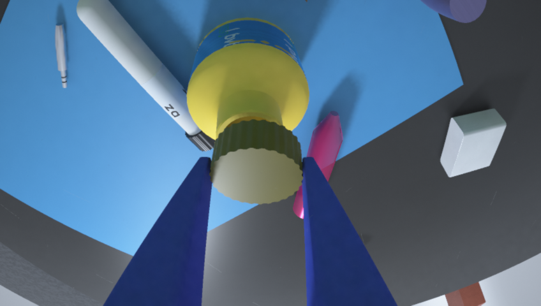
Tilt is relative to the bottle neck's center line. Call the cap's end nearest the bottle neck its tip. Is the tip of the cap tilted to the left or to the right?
The tip is tilted to the right.

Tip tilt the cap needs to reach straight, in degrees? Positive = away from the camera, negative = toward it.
+3°

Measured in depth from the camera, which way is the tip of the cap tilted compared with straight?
Toward the camera

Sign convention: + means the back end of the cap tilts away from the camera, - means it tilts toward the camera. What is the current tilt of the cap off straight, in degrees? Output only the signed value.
+3

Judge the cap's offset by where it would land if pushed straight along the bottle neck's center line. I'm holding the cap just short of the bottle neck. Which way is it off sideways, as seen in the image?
Right.

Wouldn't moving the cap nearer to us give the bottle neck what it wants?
No

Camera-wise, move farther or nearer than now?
Farther
